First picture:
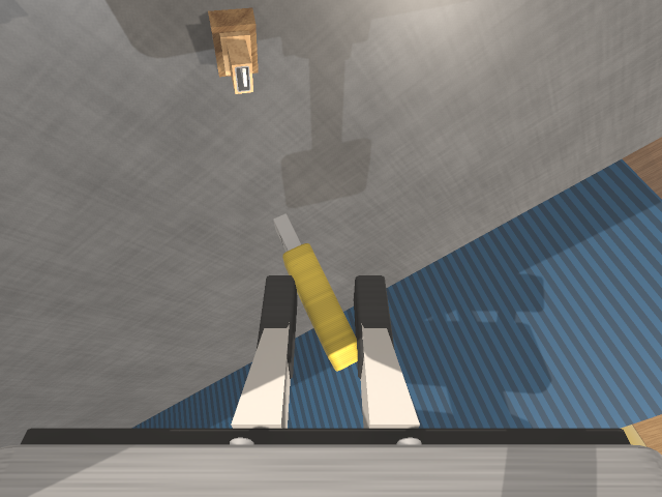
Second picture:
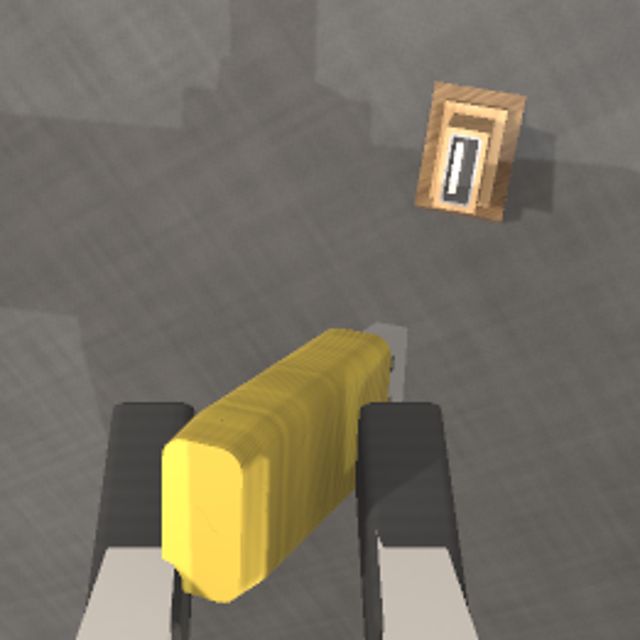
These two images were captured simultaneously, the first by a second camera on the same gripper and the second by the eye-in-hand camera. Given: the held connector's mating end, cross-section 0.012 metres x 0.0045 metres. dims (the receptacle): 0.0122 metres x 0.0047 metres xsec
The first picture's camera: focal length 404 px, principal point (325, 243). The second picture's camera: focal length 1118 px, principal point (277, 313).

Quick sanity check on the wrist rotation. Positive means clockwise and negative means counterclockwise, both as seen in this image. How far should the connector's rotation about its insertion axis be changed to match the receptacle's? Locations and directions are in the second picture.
6.5°

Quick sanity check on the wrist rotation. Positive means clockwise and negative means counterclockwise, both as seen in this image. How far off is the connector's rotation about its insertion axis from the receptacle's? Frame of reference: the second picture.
-6.5°

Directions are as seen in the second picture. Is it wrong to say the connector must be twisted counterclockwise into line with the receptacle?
Yes

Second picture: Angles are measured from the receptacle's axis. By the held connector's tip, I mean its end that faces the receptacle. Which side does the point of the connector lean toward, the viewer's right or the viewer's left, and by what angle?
The viewer's right, 12.3°

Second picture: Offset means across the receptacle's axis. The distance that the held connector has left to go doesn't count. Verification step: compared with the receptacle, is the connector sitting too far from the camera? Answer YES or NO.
YES

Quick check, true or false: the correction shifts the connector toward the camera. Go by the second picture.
True

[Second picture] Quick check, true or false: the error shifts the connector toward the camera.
False
